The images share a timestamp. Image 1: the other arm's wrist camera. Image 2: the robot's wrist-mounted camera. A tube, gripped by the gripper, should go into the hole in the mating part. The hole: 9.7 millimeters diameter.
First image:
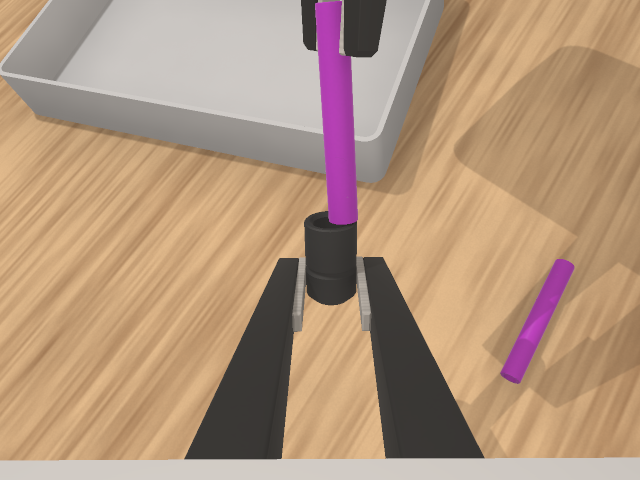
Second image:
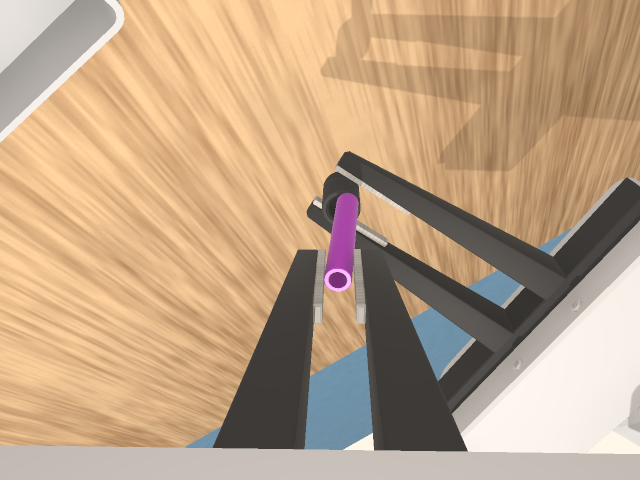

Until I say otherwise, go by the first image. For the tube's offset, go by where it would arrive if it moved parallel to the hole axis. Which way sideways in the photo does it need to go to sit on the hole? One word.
left

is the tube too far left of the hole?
no

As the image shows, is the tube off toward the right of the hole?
Yes

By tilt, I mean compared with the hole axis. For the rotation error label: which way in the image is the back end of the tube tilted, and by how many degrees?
Left, 3°

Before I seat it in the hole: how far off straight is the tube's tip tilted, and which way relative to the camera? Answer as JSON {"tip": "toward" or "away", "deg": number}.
{"tip": "toward", "deg": 3}

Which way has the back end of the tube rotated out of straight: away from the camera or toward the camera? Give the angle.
Away from the camera, 3°
